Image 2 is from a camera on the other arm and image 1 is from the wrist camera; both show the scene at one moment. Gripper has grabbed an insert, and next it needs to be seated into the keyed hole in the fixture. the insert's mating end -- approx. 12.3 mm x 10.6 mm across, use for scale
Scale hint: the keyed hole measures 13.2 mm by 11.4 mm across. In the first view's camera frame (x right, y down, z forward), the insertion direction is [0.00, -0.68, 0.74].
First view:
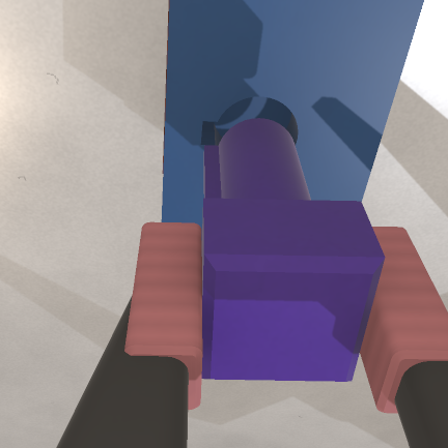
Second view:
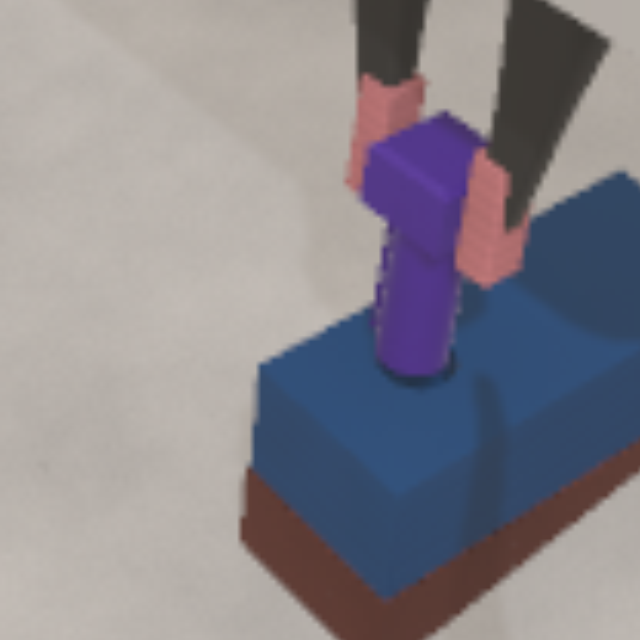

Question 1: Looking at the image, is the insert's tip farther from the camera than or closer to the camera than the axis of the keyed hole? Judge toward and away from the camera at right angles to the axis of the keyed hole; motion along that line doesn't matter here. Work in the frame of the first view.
farther

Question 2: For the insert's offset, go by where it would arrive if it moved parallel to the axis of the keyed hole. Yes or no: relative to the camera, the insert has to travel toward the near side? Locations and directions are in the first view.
Yes

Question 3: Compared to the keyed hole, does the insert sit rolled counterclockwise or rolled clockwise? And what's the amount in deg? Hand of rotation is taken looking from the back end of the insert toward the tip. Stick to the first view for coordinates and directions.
counterclockwise, 3°

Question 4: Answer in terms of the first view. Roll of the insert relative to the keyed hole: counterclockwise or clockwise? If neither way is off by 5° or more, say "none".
none

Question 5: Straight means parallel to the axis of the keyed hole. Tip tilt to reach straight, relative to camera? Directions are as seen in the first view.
4° toward the camera.

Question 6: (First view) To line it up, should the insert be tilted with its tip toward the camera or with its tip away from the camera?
Tilt it 4° with its tip toward the camera.
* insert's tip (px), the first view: (255,155)
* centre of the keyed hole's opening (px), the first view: (255,136)
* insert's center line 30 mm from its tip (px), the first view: (279,296)
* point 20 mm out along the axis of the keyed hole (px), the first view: (269,223)
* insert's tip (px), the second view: (411,350)
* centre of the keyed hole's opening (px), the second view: (417,360)
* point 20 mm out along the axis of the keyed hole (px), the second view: (430,253)
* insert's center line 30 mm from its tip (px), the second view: (441,178)
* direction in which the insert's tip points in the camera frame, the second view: [-0.11, 0.88, 0.46]
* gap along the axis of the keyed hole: 2.7 mm
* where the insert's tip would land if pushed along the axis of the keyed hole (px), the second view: (409,364)
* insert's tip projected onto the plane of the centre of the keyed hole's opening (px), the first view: (254,145)

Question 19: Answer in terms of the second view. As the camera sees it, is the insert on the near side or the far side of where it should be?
the near side

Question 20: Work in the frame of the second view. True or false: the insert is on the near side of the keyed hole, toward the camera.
True

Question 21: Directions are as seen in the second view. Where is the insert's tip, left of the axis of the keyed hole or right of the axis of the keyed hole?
left

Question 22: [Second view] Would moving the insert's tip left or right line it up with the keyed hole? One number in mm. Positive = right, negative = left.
+1.0
